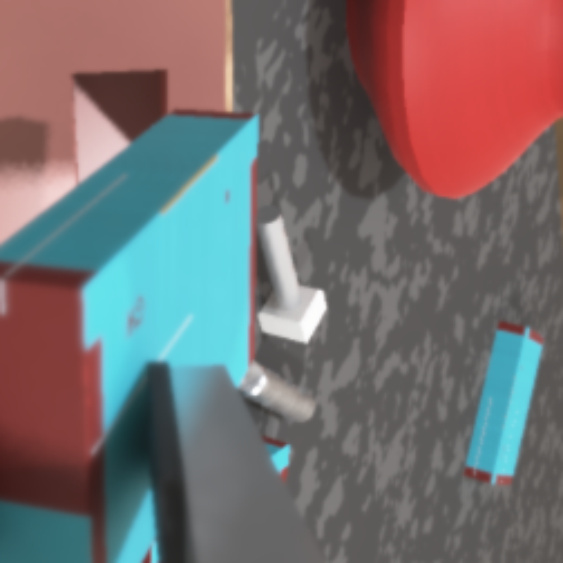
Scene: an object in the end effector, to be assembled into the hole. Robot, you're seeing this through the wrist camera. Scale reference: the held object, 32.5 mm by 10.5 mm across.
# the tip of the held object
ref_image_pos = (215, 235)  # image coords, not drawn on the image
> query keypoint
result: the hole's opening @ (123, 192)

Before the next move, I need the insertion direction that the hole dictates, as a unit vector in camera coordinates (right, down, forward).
[-0.01, -0.33, 0.94]

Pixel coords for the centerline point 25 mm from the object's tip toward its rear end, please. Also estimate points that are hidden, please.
(157, 307)

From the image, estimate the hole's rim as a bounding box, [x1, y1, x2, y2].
[70, 69, 172, 307]

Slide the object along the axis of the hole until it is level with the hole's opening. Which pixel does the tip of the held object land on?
(203, 190)

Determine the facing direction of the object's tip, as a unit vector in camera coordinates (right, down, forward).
[0.34, -0.26, 0.90]

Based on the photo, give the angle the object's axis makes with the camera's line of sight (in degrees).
24

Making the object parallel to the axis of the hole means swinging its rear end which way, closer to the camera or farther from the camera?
farther

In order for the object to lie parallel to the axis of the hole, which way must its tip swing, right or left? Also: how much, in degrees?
20° left

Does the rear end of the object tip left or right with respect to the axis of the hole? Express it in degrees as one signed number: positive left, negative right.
20

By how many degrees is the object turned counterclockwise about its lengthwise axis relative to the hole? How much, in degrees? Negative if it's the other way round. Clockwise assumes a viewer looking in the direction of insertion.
-1

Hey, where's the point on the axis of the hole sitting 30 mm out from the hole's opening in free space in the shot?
(130, 283)
